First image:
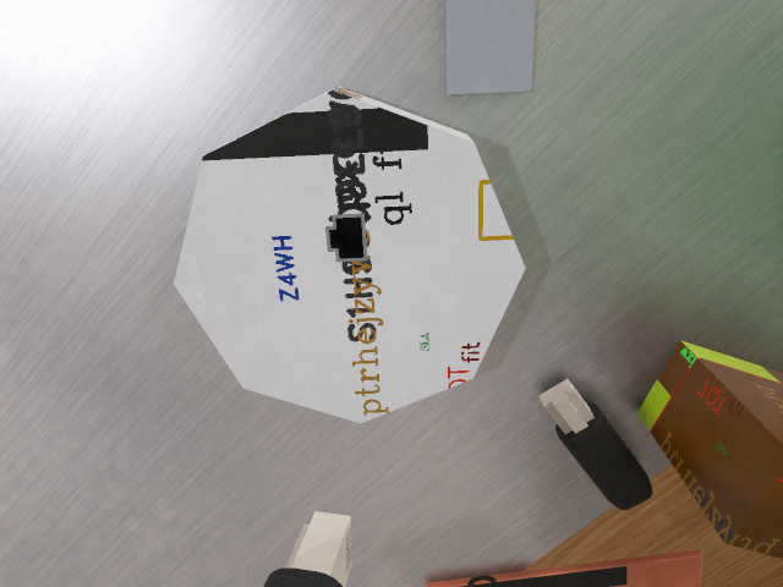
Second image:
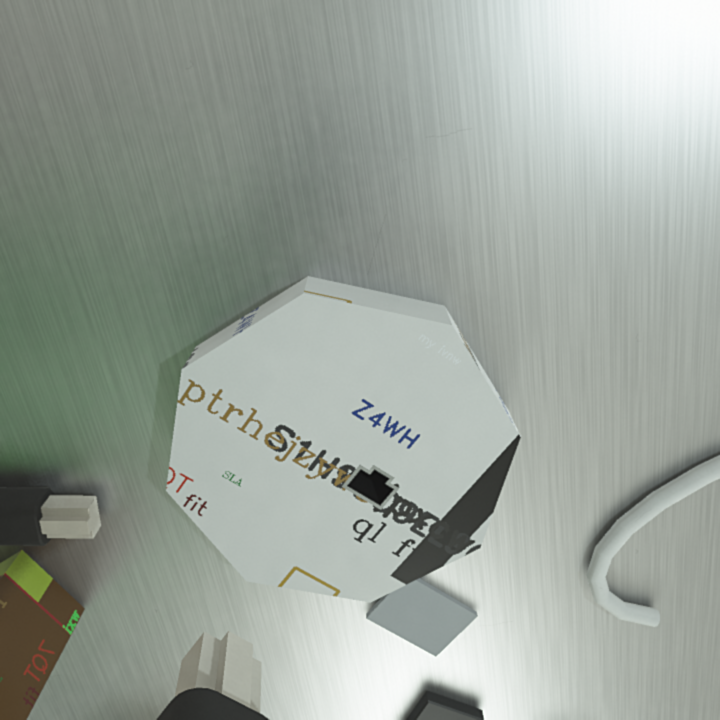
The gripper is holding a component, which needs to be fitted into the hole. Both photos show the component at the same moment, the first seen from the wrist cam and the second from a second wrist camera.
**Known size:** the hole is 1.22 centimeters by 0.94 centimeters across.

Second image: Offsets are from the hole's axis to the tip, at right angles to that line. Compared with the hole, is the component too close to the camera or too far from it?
Too close

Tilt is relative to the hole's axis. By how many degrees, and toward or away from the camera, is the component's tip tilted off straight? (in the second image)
8 degrees, away from the camera.

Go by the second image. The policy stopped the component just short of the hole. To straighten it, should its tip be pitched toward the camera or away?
Its tip should be pitched toward the camera.

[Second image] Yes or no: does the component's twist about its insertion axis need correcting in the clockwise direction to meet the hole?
No

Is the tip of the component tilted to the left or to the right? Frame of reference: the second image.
The tip is tilted to the left.

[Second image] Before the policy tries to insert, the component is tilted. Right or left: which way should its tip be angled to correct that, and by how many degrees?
Right, 6 degrees

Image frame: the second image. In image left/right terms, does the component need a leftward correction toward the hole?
No

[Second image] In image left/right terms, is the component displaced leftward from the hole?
Yes

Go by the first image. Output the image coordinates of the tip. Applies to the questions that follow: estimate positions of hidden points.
[334, 537]

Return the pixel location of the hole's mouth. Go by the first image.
[350, 238]

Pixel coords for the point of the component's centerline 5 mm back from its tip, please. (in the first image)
[326, 558]

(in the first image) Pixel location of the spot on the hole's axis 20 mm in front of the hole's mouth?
[344, 261]

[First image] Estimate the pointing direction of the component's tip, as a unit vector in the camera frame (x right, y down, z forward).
[0.18, -0.37, 0.91]

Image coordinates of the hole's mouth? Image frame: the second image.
[370, 487]

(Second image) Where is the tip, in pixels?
[222, 660]

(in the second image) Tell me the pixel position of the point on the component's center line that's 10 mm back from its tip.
[217, 705]

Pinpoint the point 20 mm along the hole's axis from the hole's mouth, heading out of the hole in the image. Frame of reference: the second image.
[371, 530]

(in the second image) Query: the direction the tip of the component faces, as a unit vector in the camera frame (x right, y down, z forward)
[-0.12, -0.26, 0.96]

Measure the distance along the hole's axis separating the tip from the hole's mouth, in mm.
79.5 mm

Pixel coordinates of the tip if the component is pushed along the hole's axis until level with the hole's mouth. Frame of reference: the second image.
[276, 431]

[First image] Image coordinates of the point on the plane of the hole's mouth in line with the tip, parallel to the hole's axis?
[358, 338]
